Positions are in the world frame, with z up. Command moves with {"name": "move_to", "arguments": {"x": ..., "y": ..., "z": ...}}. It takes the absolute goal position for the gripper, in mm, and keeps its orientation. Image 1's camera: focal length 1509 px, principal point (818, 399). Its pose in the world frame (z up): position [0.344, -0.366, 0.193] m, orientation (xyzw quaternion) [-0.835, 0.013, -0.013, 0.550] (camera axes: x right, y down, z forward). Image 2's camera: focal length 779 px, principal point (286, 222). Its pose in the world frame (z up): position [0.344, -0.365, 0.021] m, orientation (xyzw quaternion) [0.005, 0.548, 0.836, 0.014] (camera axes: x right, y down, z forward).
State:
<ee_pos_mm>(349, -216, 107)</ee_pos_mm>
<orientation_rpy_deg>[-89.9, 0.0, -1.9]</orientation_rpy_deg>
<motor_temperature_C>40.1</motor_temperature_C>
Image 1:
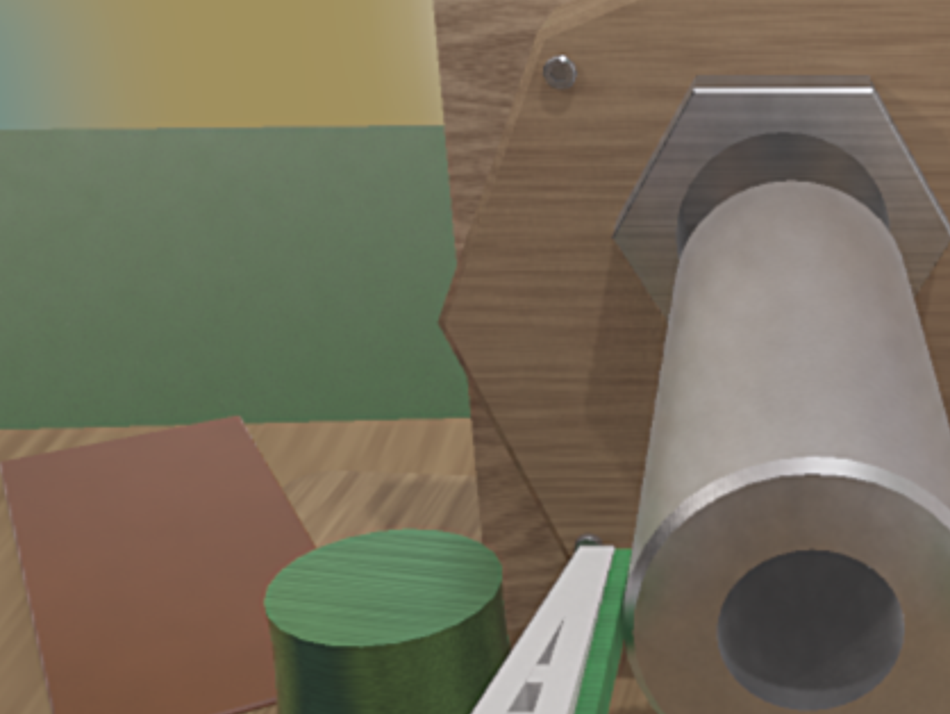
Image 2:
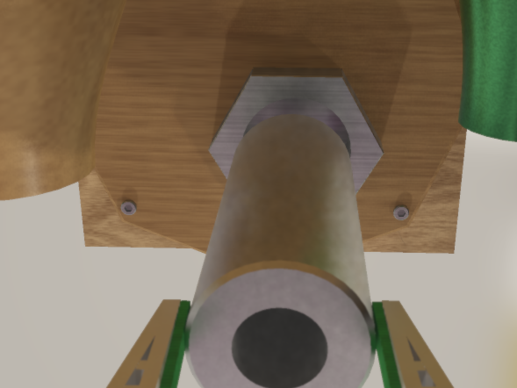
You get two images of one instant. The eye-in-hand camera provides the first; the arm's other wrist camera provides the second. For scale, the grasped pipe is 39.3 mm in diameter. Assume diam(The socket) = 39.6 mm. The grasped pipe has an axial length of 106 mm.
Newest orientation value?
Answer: [-89.9, 0.0, -1.9]
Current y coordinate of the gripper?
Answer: -216
